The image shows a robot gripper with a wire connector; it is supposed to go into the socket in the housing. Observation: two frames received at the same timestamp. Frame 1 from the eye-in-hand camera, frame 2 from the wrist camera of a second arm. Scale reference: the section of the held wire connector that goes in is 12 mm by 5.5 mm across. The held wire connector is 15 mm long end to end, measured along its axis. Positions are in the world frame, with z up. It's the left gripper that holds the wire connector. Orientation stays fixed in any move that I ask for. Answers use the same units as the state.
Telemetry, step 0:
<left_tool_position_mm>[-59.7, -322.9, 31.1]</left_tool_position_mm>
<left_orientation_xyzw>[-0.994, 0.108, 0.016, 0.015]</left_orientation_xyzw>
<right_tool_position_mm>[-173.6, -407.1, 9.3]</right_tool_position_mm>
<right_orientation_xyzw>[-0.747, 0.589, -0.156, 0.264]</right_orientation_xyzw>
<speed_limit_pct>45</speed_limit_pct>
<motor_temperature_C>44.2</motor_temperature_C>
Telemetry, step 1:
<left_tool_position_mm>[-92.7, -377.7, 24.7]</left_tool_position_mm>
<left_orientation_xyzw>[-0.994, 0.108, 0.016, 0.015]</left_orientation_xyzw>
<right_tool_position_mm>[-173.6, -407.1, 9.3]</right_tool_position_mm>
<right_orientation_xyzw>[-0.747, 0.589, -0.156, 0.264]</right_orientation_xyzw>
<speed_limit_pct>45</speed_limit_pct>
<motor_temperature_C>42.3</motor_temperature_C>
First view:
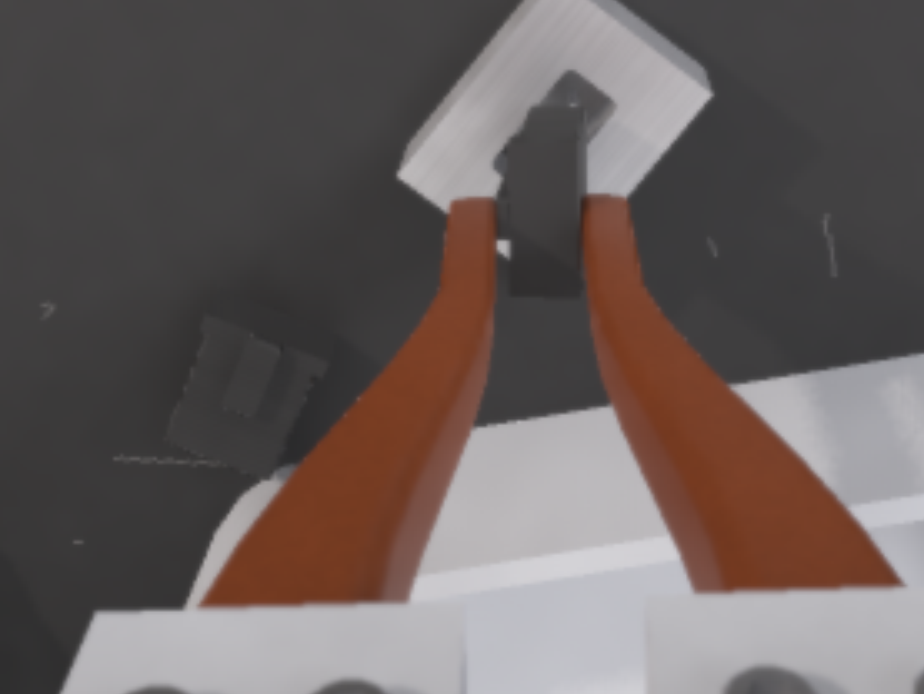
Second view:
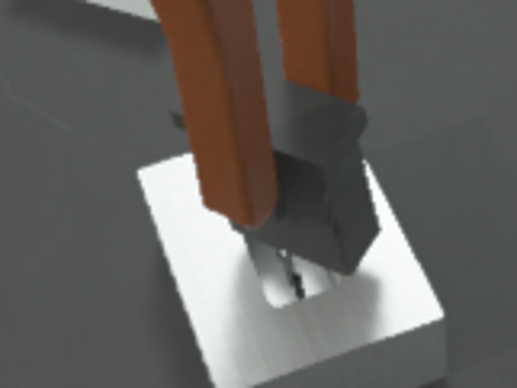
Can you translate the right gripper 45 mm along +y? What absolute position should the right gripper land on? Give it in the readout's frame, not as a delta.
[-173.6, -362.1, 9.3]
